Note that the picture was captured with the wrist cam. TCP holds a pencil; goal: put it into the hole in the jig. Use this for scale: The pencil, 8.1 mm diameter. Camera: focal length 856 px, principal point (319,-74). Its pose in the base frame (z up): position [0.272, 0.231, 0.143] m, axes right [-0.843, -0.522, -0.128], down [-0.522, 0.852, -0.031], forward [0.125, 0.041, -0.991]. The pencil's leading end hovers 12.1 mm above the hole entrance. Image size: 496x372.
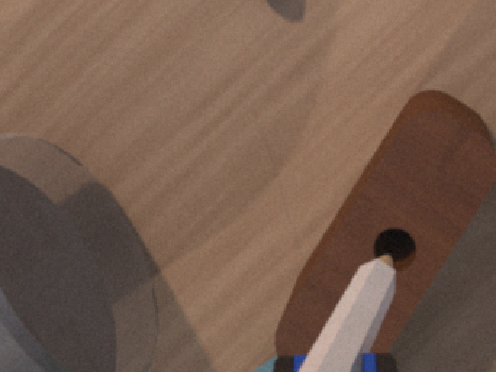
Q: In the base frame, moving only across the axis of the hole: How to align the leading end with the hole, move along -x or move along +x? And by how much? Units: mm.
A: 2.0 mm -x
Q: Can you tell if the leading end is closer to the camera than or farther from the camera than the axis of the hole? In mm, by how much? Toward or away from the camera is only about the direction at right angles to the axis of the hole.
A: 2.7 mm closer
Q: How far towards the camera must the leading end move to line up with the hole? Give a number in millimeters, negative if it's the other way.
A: -2.7
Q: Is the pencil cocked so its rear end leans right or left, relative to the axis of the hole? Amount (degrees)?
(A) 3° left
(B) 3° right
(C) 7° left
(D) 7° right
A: C
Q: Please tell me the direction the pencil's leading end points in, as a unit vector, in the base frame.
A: [-0.11, -0.04, -0.99]
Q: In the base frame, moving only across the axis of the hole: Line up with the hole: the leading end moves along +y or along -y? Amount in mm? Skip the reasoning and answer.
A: 2.0 mm +y
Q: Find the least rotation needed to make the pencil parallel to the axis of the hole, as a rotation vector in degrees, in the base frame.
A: [3, -6, 0]
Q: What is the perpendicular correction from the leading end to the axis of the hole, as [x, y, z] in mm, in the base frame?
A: [-2.0, 2.0, 0.0]
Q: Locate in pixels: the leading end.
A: (389,255)
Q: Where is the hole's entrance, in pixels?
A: (394,249)
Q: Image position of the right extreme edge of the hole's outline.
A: (416,253)
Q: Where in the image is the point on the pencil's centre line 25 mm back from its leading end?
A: (366,300)
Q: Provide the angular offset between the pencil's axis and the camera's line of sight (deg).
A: 20
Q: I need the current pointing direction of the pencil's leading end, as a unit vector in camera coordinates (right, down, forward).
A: [0.24, 0.05, 0.97]
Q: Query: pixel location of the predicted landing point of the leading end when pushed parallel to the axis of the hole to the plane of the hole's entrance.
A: (391,236)
